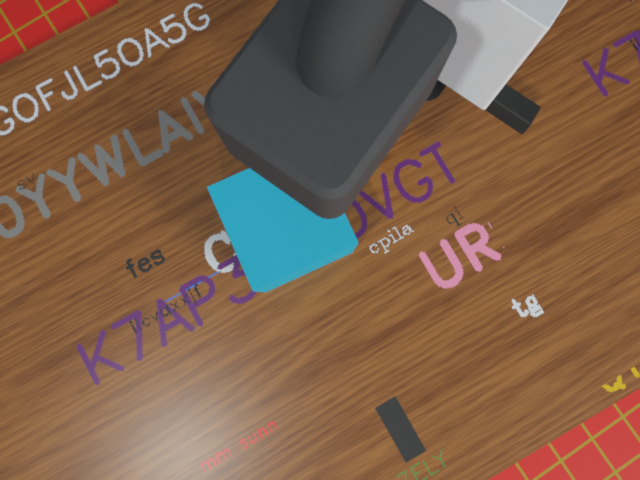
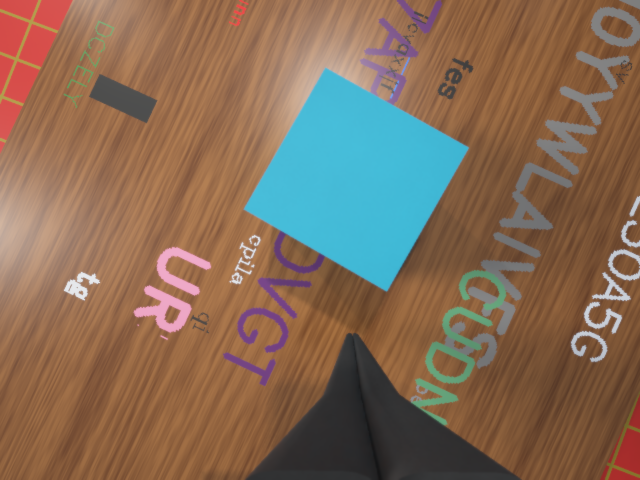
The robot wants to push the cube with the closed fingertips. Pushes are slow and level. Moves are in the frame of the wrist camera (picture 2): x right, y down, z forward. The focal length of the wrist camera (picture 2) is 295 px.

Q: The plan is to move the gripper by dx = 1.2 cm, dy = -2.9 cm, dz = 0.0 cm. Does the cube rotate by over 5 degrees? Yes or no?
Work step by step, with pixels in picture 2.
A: The push goes from [352, 336] to [385, 255].
In picture 2, it goes mostly up.
The center of mass is at [349, 192]. Projected to the push's height, it's at [347, 196].
The push's line passes right of the center of mass.
Pushing up, right of the center of mass, turns it counterclockwise.
Answer: Yes

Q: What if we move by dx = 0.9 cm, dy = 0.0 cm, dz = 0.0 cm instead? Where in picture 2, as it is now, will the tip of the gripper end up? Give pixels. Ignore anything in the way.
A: [377, 336]

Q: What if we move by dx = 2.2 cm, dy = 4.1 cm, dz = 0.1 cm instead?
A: [412, 447]

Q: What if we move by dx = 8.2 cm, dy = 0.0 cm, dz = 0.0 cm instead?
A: [579, 336]

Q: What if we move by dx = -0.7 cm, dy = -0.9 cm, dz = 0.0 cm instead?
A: [332, 311]
